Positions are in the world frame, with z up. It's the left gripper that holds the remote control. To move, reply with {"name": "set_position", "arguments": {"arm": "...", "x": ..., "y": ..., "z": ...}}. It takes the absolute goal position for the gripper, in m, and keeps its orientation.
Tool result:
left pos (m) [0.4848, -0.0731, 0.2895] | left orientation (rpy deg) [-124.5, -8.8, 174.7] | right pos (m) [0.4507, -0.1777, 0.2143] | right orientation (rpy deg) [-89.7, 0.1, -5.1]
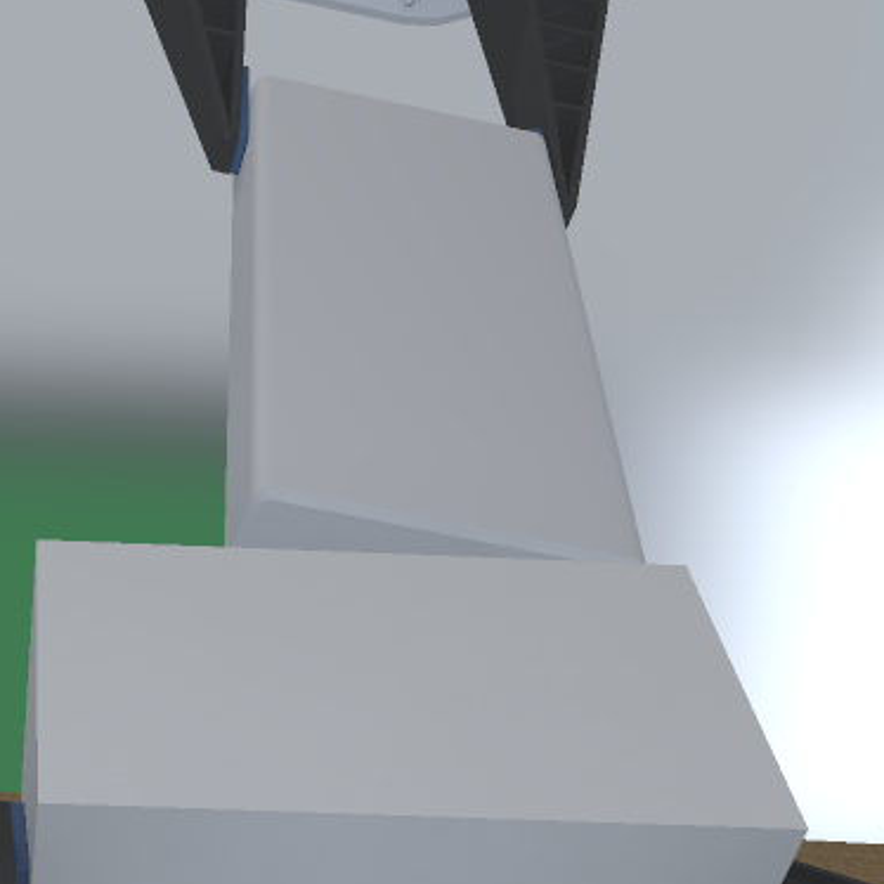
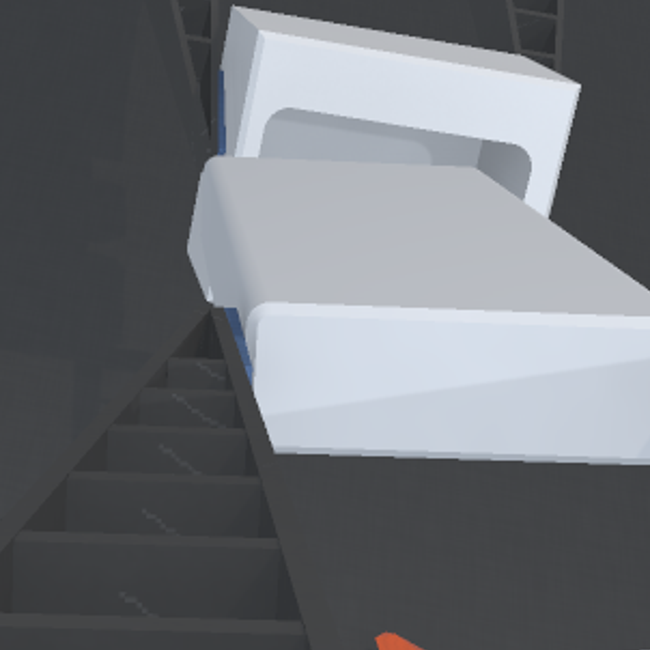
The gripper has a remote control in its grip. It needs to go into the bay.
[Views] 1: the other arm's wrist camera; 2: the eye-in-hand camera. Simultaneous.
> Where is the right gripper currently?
[0.4507, -0.1777, 0.2143]
